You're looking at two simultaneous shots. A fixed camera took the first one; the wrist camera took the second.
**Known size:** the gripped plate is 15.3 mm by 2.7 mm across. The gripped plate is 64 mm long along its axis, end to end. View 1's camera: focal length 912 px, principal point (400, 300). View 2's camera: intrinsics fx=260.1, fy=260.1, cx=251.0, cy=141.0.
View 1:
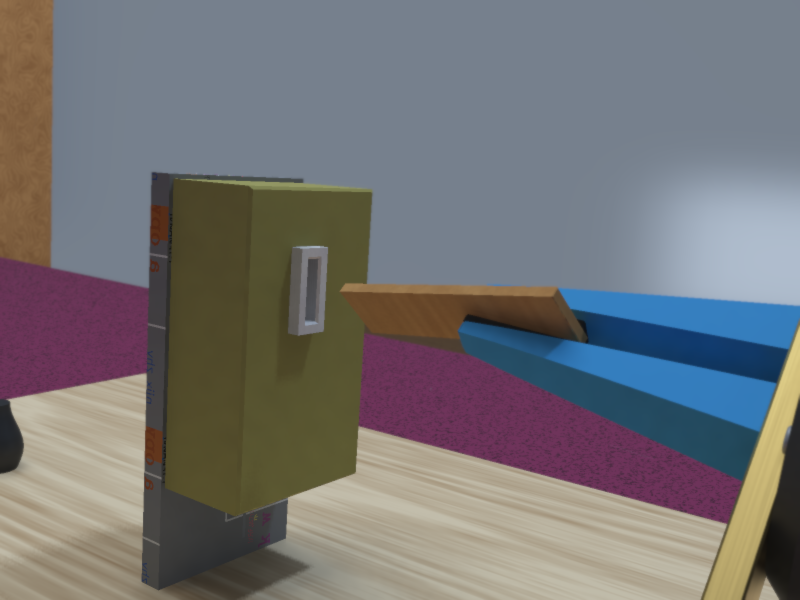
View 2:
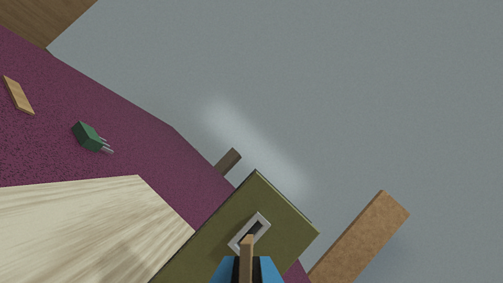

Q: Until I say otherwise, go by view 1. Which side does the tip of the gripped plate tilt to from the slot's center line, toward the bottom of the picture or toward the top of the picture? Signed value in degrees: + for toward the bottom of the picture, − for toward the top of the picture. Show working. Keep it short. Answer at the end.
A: Tip at (358, 308)
50 mm back along its center line: (515, 315)
If it were straight, that would be at (532, 341)
The difference has a component of 22.1 px toward the top of the picture
At about 4.59 px/mm, that's 22.1 / 4.59 = 4.8 mm
Its back end leans asin(4.8 / 50) = 6° that way, so its tip points toward the bottom of the picture
Final answer: 6
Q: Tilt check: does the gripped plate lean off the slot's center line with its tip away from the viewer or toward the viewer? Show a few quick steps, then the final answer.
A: If it were straight, the gripped plate would be seen about 51° from end-on
It's seen about 42° from end-on
Its back end leans 51 - 42 = 9° toward the viewer, so its tip points away from the viewer
Final answer: away
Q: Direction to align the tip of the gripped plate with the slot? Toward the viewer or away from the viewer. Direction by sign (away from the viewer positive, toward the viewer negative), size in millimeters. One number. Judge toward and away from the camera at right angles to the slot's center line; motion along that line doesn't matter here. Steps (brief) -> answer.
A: View 1: tip at (358, 308), slot at (313, 291)
View 2: tip at (250, 251), slot at (249, 235)
Let g be the gap along the axis, d the offset away from view 1's camera, and s the offset downward in view 1
s ≈ 2.3 mm
In view 1 it looks 11.9 mm out along the axis: 0.75 g + 0.66 d = 11.9
In view 2 it looks 0.6 mm across the axis (right is positive): 0.6 d - 0.8 s = 0.6
Solving: g = 12.3 mm, d = 4.1 mm
Final answer: -4.1
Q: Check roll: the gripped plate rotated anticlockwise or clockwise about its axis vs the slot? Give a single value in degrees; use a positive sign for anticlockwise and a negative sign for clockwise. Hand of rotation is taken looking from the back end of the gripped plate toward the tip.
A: 43
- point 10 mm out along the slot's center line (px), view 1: (342, 296)
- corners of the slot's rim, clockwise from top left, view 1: (309, 259), (320, 258), (316, 321), (306, 323)
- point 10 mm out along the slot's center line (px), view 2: (249, 240)
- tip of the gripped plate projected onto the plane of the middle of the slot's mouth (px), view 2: (250, 244)
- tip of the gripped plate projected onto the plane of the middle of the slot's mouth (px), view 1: (321, 301)
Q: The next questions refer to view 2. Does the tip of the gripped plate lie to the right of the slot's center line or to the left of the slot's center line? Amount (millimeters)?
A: right, 0.5 mm
